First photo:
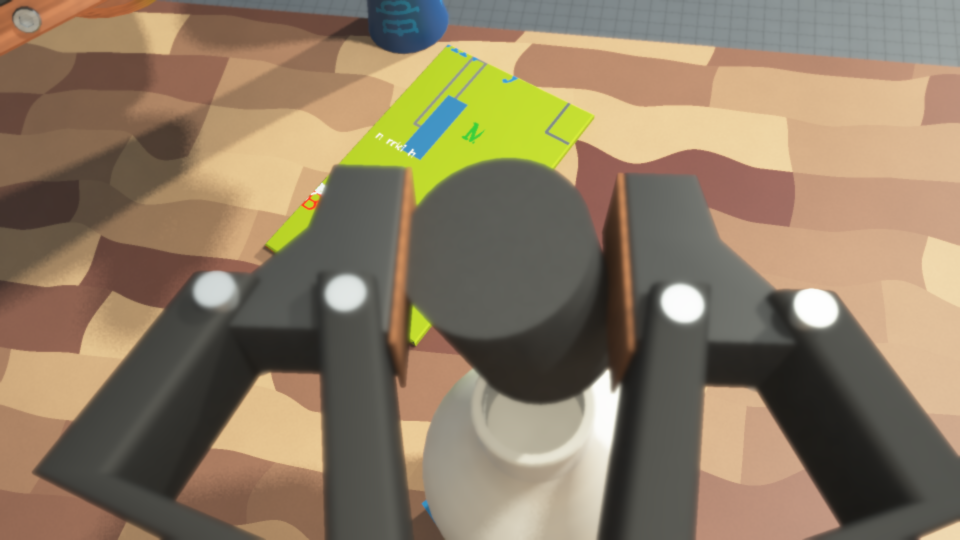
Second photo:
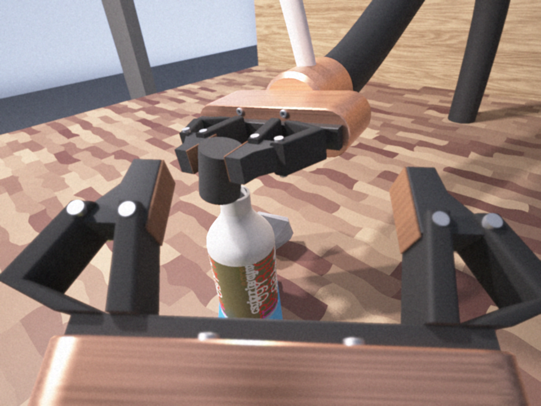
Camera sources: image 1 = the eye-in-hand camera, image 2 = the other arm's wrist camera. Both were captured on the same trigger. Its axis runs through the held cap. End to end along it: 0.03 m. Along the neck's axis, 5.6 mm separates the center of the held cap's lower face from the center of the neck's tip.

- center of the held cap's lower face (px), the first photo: x=543, y=328
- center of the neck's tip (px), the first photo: x=533, y=403
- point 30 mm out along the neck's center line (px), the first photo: x=525, y=328
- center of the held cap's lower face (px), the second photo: x=219, y=192
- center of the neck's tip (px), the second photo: x=234, y=192
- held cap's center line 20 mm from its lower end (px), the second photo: x=220, y=164
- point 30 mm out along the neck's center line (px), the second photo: x=228, y=149
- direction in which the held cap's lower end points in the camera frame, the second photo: [-0.13, 0.78, 0.61]
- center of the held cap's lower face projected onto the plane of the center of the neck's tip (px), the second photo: x=221, y=200
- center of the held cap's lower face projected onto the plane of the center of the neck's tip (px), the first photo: x=544, y=341

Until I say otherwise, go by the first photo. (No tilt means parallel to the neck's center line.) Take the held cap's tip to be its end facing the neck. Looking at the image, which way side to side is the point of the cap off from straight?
Right

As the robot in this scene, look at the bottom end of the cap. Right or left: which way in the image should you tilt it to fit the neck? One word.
left

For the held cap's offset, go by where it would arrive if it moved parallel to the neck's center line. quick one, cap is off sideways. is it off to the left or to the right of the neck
to the right

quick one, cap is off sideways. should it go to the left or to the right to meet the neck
to the left

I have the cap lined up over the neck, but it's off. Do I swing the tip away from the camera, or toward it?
Toward the camera.

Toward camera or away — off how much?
10.4 mm away from the camera.

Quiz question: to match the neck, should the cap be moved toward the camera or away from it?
Toward it

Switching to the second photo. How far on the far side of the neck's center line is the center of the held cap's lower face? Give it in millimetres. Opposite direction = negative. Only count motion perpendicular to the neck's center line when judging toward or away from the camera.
-6.3

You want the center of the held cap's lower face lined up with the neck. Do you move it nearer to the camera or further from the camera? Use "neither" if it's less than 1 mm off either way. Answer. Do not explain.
further

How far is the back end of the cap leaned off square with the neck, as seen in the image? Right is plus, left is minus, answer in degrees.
9°

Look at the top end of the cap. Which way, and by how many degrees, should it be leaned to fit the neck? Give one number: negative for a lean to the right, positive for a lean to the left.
+9°
